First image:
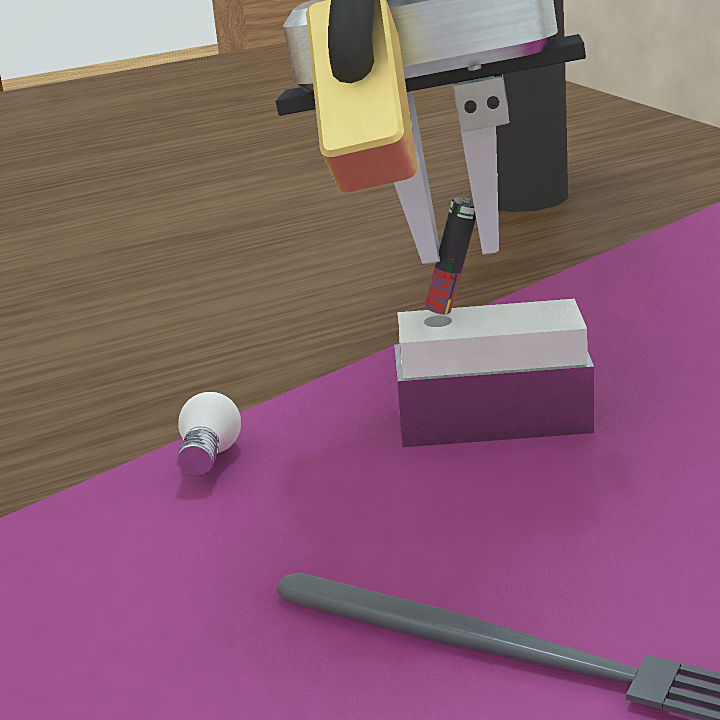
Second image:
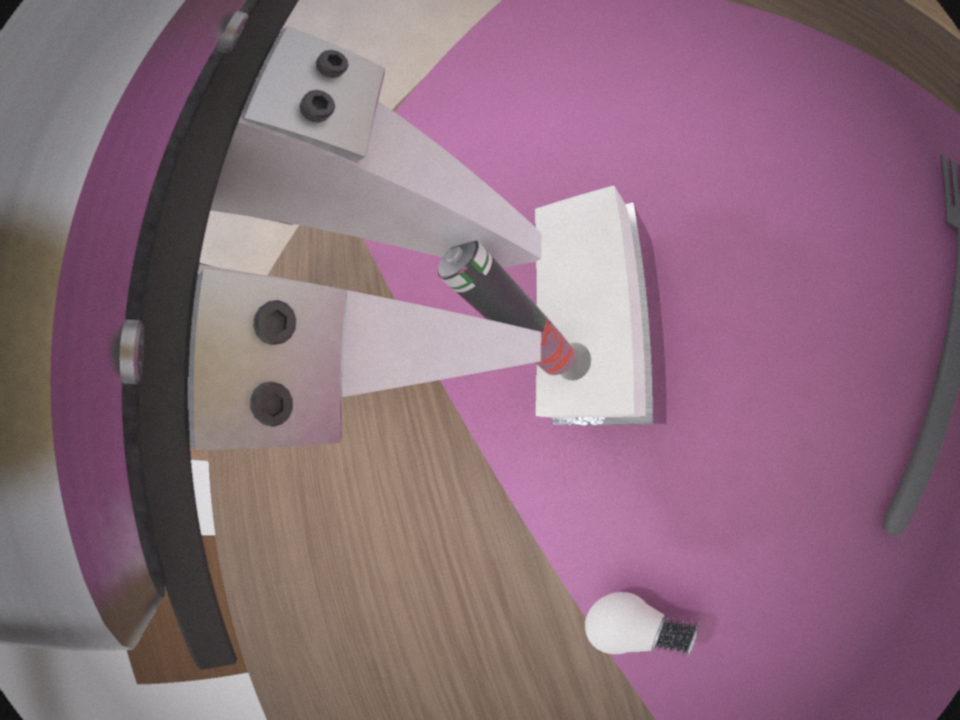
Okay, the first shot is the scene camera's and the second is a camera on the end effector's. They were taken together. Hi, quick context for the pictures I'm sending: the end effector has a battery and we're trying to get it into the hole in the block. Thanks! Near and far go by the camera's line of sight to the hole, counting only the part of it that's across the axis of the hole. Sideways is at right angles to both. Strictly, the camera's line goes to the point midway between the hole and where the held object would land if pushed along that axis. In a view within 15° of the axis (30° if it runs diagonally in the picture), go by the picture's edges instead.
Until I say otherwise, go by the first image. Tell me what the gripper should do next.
Tilt the battery's rear end 17° left and 2° to the near side, pivoting on its tip. Move the battery 2.9 mm to the near side. Then guide it straight in.
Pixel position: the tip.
(437, 309)
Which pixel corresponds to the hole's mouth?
(437, 321)
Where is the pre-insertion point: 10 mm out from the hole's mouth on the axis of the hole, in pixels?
(436, 297)
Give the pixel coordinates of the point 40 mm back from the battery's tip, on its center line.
(463, 212)
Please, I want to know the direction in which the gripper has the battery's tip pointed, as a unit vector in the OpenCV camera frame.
[-0.22, 0.89, 0.39]
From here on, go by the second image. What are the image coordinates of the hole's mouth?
(573, 361)
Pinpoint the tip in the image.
(558, 358)
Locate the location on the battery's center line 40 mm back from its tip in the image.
(468, 269)
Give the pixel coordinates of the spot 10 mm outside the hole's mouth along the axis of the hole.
(558, 354)
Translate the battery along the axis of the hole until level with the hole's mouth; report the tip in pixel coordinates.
(564, 361)
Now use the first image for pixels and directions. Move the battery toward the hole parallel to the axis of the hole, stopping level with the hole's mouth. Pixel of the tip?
(438, 318)
